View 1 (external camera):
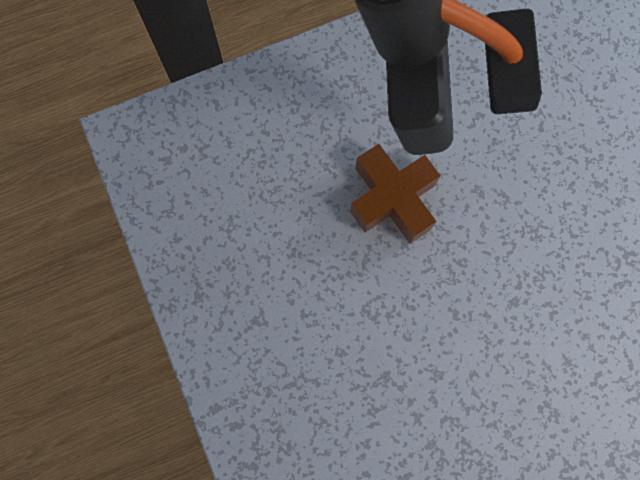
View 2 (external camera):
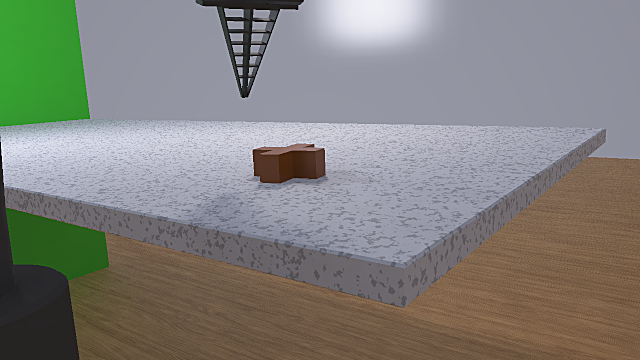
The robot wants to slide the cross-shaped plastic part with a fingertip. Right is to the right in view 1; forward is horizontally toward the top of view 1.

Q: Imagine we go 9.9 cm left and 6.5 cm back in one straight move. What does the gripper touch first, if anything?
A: Nothing
